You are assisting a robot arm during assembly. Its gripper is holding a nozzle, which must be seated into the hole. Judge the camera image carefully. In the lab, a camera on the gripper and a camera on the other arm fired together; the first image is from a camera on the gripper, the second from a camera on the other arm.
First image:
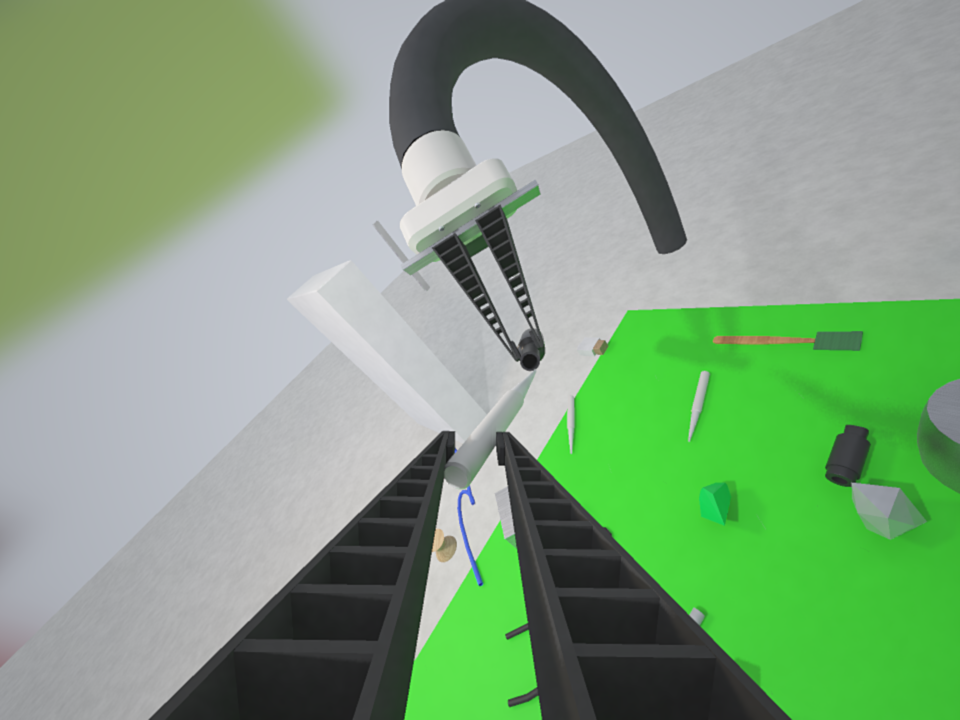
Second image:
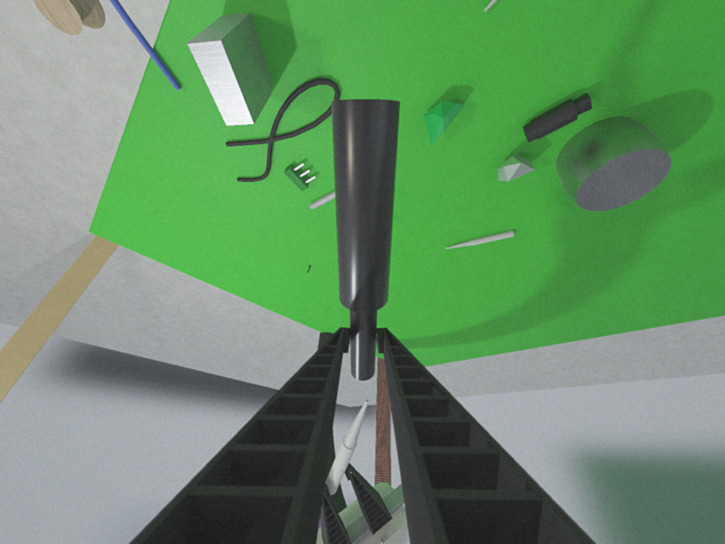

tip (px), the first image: (535, 371)
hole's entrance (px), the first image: (529, 361)
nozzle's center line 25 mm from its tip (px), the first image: (524, 385)
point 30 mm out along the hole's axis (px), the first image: (529, 370)
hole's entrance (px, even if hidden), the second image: (362, 370)
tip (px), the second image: (367, 400)
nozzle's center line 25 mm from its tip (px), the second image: (357, 424)
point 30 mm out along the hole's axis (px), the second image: (362, 404)
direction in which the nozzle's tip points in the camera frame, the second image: [0.26, -0.85, -0.46]
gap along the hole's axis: 29.3 mm
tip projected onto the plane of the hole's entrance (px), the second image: (368, 367)
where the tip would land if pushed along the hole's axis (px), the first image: (535, 362)
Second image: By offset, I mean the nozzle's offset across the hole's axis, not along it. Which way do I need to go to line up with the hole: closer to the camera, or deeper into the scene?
Closer to the camera.
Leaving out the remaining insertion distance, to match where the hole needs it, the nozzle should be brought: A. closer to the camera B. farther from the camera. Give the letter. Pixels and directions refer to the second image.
A
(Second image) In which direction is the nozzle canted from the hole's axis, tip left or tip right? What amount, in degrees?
15° right
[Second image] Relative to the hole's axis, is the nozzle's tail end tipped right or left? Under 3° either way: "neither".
left
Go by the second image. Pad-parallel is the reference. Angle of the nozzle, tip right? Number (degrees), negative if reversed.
22
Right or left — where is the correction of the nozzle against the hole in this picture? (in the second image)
Left
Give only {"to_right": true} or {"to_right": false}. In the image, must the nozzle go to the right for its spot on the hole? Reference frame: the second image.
{"to_right": false}
